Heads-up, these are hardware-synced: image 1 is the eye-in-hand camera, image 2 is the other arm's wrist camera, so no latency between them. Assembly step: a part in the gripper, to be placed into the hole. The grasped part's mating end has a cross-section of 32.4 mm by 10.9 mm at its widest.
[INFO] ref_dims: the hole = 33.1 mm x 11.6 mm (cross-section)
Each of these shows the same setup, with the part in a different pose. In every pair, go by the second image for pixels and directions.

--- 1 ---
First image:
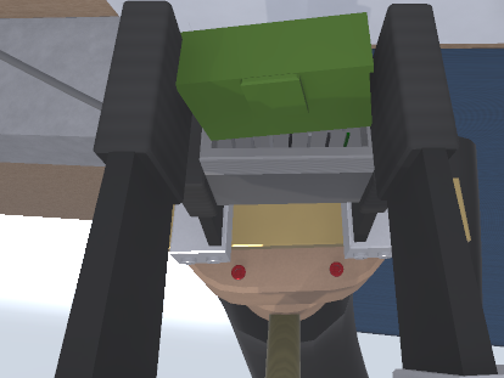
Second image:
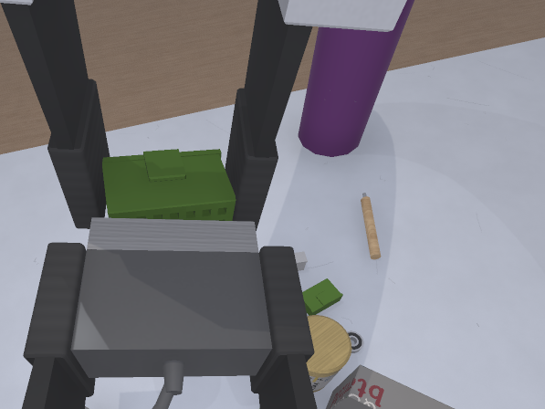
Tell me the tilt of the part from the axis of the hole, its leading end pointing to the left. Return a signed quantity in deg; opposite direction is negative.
-10.4

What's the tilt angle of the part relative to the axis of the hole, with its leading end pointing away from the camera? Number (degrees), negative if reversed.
-3.3
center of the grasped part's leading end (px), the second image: (174,222)
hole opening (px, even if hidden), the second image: (174,240)

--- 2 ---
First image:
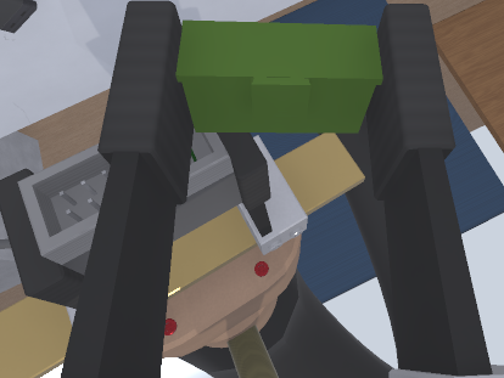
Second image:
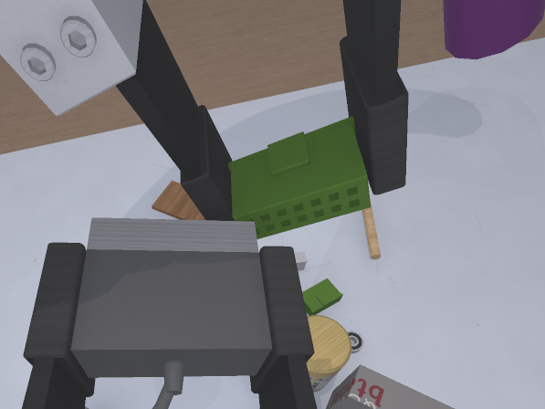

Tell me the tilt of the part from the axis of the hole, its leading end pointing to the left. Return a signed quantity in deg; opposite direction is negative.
+2.7

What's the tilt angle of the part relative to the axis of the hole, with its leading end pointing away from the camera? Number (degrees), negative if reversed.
-0.7
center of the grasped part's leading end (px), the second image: (300,213)
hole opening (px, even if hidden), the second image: (174,240)

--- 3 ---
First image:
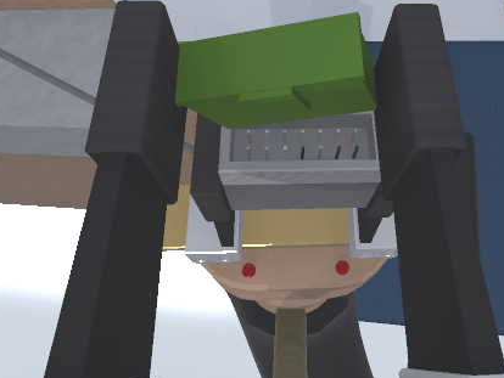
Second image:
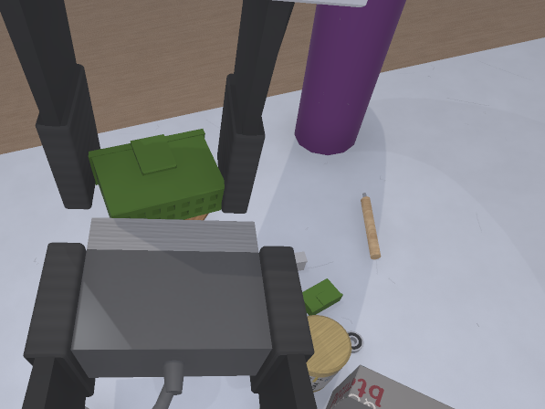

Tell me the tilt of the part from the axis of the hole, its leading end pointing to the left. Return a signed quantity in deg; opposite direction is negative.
-19.5

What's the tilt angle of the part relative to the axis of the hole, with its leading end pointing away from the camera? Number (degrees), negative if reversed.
+9.6
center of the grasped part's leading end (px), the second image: (171,212)
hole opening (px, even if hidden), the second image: (174,240)

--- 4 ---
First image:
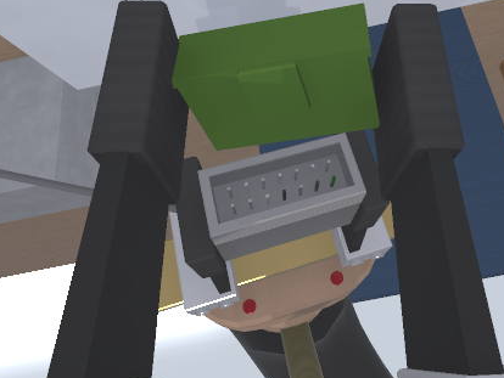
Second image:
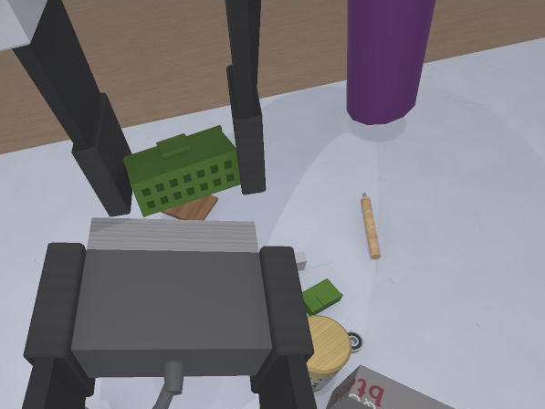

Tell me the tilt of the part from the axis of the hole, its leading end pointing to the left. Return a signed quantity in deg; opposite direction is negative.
-11.2

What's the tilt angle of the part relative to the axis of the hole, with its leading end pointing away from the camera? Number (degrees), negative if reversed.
-17.4
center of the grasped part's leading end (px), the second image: (189,184)
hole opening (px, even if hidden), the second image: (174,240)

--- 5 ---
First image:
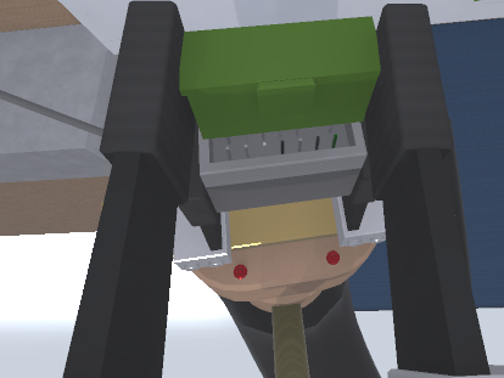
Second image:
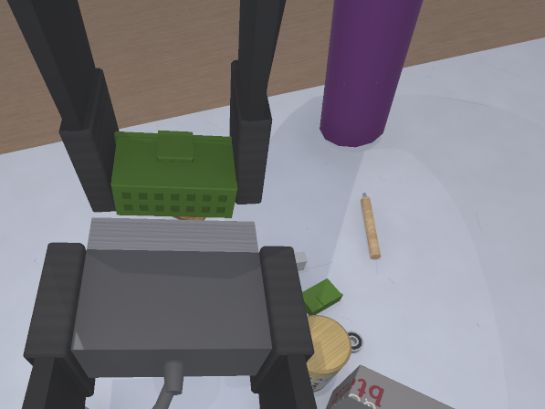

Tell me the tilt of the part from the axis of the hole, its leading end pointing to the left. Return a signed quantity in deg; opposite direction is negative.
0.0

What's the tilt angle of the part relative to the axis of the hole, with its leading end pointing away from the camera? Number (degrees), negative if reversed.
0.0
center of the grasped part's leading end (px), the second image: (175,203)
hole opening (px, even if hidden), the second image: (174,240)

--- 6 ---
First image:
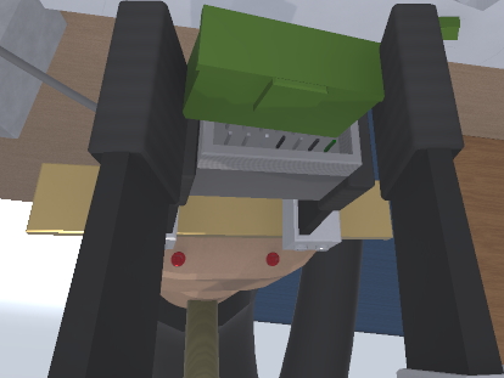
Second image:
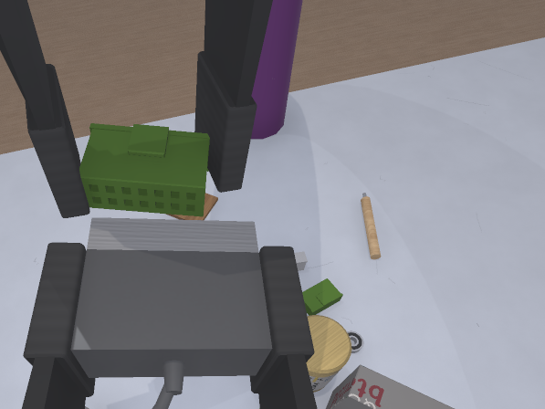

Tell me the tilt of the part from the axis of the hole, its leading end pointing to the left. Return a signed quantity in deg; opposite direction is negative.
+4.8
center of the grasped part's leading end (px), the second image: (143,198)
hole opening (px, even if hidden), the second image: (174,240)
